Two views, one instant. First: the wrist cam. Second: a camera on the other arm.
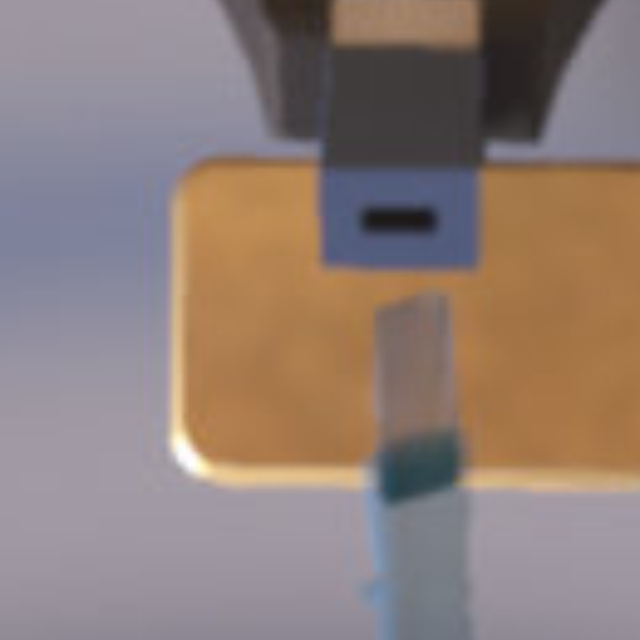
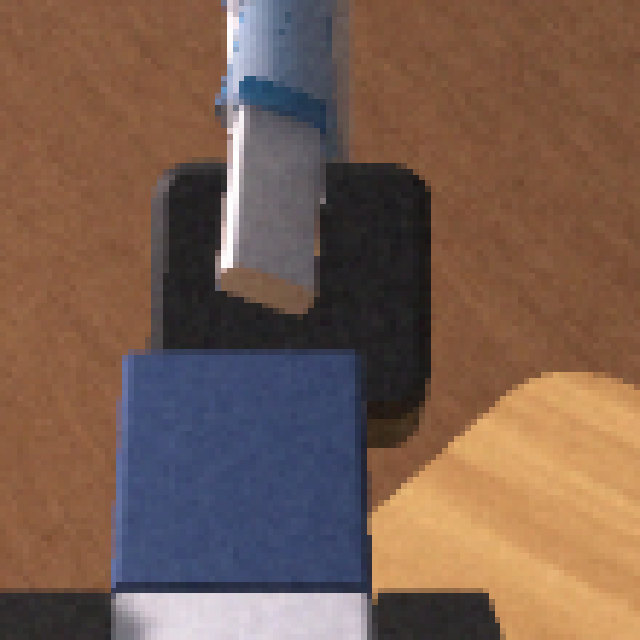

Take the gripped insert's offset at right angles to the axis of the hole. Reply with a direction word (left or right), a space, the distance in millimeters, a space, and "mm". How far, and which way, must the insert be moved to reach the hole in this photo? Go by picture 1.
left 1.1 mm
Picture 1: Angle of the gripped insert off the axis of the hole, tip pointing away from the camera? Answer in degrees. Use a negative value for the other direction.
1
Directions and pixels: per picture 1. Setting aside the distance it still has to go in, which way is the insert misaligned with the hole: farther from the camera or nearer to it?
Nearer
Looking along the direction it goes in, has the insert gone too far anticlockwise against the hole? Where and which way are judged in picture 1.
Yes
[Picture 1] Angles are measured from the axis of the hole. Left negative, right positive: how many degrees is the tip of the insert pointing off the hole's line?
-3°
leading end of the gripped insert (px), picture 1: (411, 309)
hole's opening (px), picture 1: (399, 220)
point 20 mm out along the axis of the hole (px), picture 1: (391, 399)
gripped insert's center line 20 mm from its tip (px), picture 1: (419, 504)
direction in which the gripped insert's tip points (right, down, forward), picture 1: [-0.02, -0.73, 0.68]
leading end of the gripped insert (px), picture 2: (266, 290)
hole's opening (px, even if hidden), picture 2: (243, 419)
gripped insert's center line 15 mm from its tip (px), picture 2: (278, 131)
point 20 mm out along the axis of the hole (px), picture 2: (244, 181)
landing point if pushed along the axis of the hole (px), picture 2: (267, 450)
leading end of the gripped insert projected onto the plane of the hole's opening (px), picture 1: (415, 197)
